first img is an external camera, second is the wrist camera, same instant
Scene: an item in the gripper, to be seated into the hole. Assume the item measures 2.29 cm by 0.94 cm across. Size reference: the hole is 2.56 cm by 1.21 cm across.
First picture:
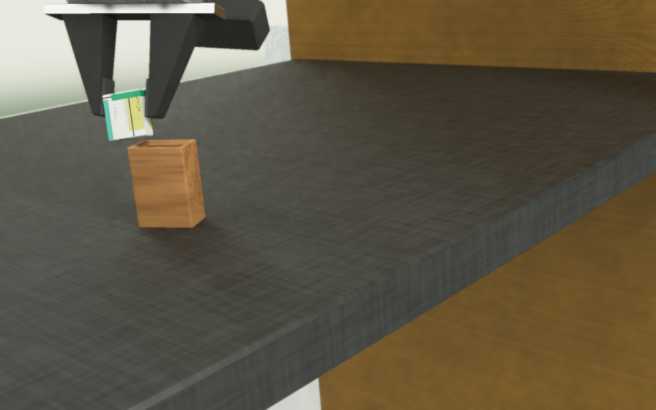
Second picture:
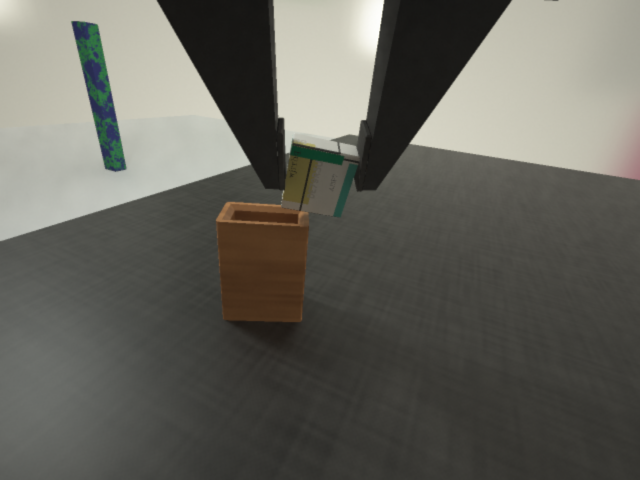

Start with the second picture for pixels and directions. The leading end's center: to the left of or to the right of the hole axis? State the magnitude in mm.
right, 17.4 mm
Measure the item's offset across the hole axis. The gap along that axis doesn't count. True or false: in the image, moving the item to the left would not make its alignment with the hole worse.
True
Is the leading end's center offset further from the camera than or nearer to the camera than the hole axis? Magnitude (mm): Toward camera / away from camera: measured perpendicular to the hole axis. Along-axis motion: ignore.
further, 0.7 mm
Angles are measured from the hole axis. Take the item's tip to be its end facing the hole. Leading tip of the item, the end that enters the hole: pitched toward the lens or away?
Away
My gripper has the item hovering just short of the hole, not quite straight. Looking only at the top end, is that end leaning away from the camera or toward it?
Toward the camera.
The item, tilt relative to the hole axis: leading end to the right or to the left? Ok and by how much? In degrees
left, 7°
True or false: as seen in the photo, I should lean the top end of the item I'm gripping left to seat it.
True
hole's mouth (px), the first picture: [161, 143]
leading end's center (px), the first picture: [131, 138]
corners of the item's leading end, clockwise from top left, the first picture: [110, 141], [145, 135], [152, 135], [118, 141]
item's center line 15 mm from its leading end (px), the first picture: [127, 111]
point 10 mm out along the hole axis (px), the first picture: [159, 126]
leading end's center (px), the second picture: [310, 206]
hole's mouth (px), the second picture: [265, 213]
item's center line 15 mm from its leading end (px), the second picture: [319, 172]
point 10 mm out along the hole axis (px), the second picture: [265, 188]
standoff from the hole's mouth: 3.6 mm
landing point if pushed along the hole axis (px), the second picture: [310, 215]
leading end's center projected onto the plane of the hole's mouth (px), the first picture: [132, 144]
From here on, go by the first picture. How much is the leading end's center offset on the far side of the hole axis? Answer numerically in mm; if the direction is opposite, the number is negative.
7.3
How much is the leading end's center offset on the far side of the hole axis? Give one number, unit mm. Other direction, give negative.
7.3
